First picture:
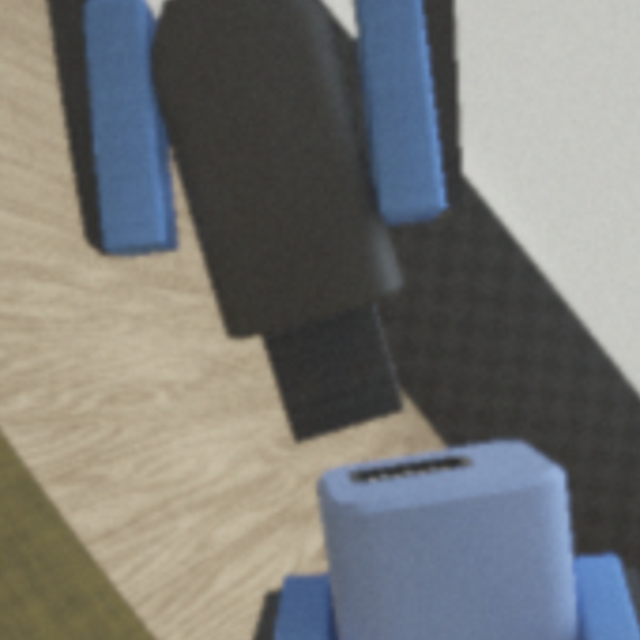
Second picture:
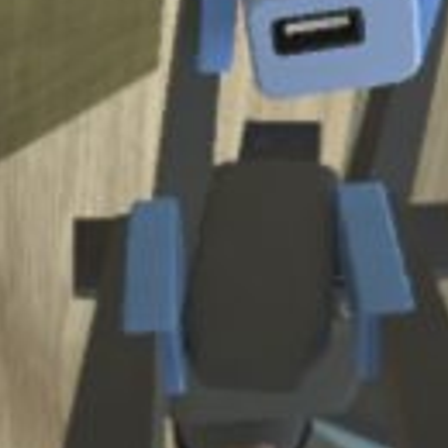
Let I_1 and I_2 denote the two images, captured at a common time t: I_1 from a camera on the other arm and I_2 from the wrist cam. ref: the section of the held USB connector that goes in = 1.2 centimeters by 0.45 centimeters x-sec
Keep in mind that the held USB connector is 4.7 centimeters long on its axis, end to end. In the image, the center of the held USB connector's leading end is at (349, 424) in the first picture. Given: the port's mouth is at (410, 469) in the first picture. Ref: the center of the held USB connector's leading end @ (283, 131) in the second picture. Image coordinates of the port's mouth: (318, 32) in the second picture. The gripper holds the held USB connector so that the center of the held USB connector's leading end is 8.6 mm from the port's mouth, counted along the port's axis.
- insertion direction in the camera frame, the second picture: [-0.09, -0.50, 0.86]
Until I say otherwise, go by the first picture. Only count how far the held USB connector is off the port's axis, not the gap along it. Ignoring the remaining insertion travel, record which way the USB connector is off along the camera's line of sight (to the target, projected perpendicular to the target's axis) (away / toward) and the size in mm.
Toward, 12 mm
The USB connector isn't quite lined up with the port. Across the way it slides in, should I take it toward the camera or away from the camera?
away
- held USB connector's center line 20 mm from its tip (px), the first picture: (293, 239)
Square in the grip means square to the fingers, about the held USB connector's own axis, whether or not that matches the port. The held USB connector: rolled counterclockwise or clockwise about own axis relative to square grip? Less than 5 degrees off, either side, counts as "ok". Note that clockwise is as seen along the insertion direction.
ok
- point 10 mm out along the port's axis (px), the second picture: (325, 67)
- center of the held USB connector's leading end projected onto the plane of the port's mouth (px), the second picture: (279, 98)
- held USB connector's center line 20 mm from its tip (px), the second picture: (270, 221)
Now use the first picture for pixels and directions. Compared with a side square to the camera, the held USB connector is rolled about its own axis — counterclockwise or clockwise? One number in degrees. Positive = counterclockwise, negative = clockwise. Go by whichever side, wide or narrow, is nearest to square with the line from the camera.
-2
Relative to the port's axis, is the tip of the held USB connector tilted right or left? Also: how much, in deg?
10 degrees right
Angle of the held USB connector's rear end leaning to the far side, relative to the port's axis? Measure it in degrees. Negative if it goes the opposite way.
-2
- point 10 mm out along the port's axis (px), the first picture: (400, 385)
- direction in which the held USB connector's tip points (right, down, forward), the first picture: [0.26, 0.95, 0.18]
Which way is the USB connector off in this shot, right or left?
It's off to the left.
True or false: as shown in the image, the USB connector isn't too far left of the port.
False
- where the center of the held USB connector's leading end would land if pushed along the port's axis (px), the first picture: (359, 502)
